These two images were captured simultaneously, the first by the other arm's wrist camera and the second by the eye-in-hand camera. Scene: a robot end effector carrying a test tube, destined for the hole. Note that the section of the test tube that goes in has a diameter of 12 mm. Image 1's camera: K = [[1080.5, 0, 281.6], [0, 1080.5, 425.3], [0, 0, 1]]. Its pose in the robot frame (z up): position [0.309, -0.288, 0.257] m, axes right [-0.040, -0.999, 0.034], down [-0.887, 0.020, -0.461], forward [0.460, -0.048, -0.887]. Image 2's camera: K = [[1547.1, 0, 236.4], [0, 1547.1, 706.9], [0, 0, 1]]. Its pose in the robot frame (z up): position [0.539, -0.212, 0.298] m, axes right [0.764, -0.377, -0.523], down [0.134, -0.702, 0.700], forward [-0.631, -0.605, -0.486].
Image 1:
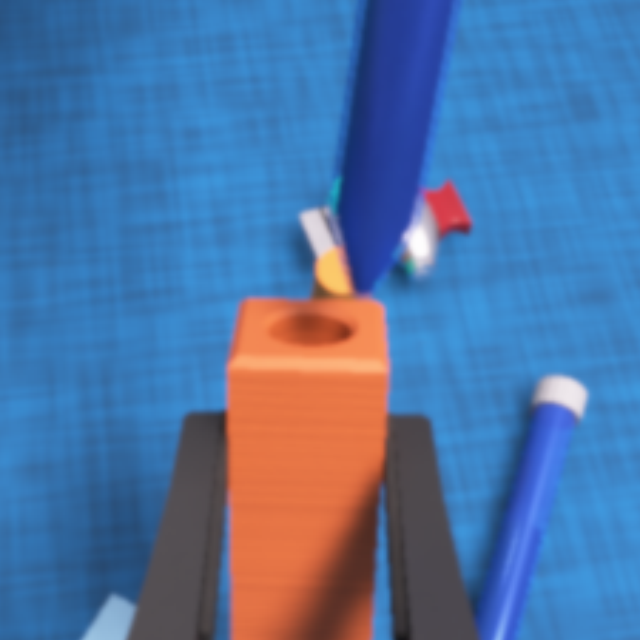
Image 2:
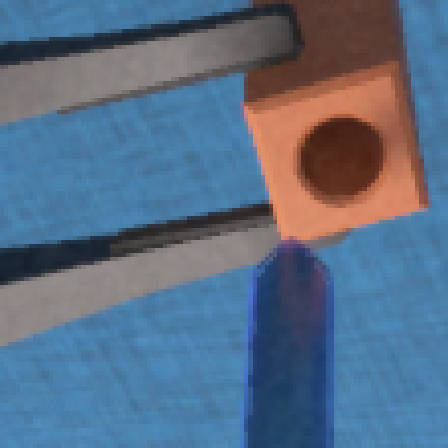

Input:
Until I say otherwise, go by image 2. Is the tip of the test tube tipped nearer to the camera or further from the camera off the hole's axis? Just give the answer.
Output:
nearer

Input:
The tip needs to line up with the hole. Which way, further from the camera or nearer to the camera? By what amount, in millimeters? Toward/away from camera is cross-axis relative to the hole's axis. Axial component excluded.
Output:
nearer, 9 mm

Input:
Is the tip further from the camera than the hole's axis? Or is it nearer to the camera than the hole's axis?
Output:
further

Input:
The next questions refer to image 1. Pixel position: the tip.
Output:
(360, 295)

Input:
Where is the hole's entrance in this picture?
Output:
(310, 325)

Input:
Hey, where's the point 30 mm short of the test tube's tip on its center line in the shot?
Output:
(397, 73)

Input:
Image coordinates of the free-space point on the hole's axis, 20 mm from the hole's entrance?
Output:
(313, 195)

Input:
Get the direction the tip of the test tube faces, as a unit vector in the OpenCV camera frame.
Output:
[-0.11, 0.84, 0.53]

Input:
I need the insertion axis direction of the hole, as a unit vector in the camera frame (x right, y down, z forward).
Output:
[-0.01, 0.87, 0.50]

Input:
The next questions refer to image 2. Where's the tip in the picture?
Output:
(292, 245)

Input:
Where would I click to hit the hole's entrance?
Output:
(342, 160)

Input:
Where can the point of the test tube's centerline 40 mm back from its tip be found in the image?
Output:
(288, 412)

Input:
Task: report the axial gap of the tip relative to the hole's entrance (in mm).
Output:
9 mm

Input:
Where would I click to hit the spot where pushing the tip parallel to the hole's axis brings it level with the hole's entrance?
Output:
(292, 219)

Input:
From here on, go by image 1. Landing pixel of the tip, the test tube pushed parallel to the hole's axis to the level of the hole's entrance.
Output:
(357, 355)

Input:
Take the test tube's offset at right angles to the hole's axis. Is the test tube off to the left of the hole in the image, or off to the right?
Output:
It's off to the right.

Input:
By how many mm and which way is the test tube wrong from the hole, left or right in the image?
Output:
7 mm right

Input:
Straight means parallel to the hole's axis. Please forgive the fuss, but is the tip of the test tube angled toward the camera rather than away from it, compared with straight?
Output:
No

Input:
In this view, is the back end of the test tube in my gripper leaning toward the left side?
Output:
No

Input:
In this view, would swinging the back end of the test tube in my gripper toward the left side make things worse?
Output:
No
